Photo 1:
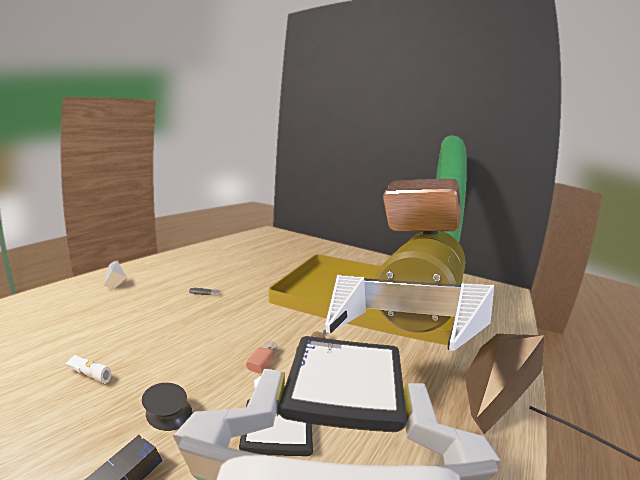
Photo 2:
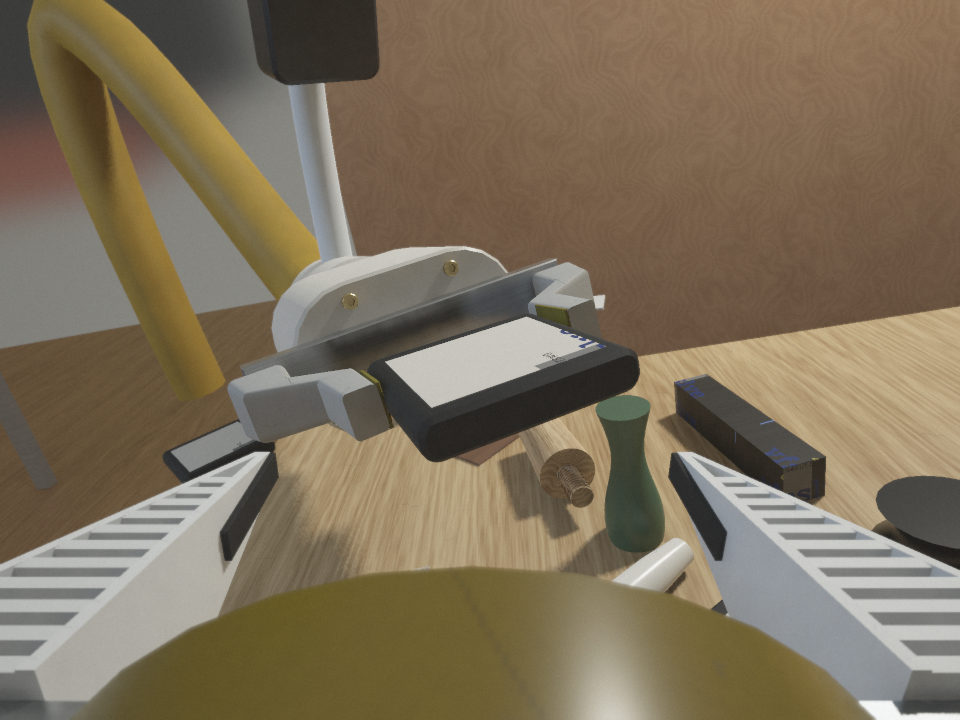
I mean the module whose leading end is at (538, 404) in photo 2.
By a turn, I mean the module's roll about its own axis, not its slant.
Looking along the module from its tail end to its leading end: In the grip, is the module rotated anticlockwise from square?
yes

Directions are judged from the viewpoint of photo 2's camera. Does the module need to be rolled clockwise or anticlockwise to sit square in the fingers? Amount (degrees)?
2° anticlockwise
